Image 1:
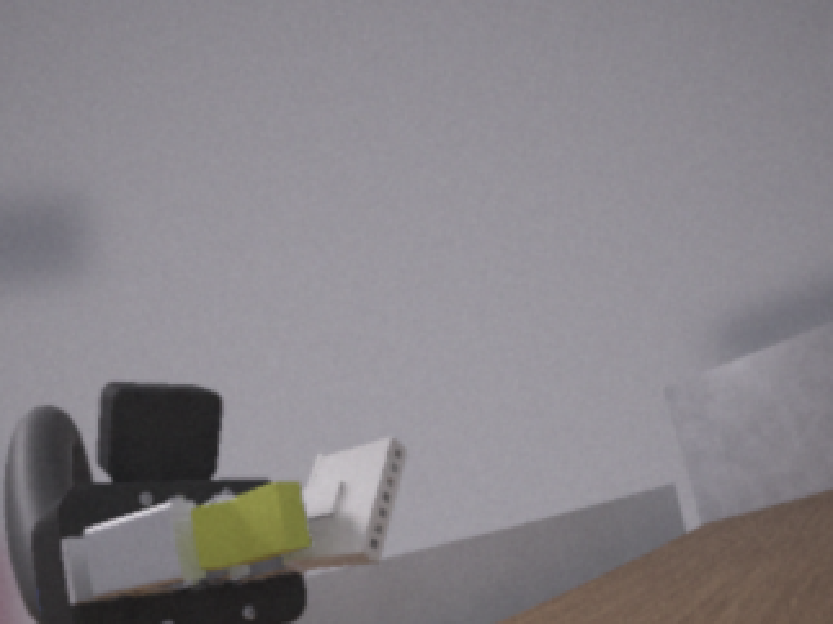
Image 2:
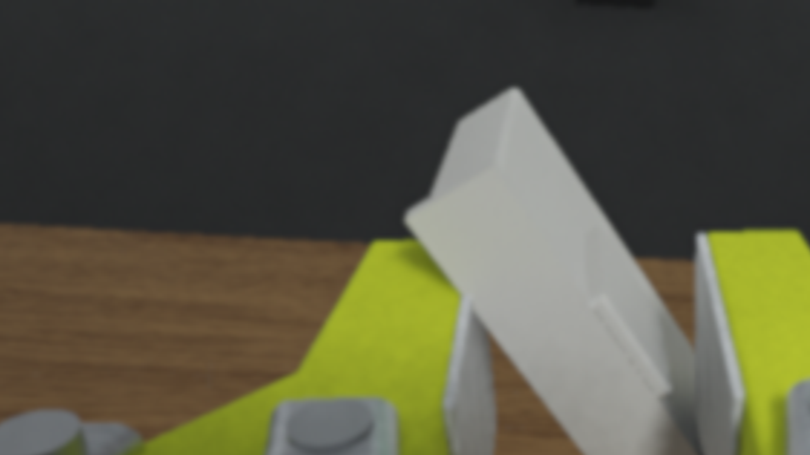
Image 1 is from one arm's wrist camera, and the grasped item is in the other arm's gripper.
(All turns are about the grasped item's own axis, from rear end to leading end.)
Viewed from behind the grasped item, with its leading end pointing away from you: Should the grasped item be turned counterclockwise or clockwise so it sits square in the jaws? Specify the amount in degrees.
31 deg clockwise
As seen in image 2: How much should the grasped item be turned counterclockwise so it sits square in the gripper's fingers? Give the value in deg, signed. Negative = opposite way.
-31
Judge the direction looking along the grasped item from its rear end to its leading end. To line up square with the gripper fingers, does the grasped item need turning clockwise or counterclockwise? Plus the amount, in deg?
31 deg clockwise
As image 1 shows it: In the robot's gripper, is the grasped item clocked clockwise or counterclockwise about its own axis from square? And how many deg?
31 deg clockwise
